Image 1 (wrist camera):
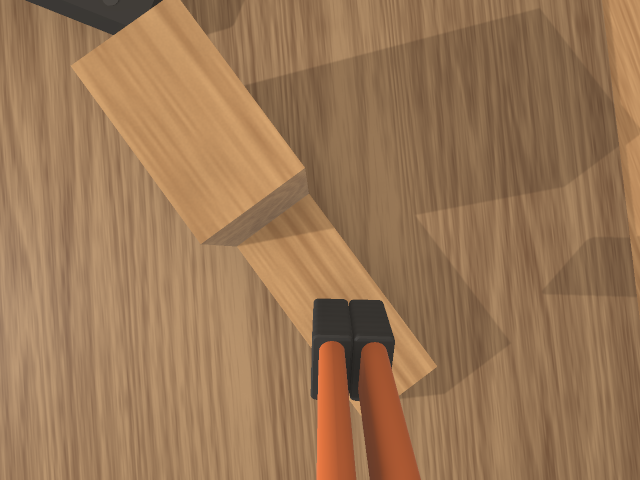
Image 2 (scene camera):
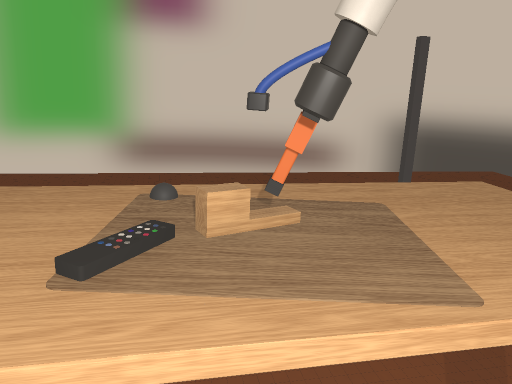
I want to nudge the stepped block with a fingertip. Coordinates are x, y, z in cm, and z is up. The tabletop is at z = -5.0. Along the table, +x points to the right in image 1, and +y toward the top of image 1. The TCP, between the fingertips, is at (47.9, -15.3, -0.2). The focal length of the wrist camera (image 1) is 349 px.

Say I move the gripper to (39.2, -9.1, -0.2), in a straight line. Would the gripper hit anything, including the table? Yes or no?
Yes

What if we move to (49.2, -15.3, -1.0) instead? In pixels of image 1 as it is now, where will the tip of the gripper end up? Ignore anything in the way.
(382, 323)

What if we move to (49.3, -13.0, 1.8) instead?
(403, 259)

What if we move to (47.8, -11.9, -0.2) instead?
(342, 222)

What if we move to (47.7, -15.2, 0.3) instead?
(342, 329)

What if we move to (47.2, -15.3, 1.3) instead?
(325, 340)

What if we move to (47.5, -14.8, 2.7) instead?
(338, 332)

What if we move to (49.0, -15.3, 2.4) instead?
(402, 352)

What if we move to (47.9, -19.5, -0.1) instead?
(347, 463)
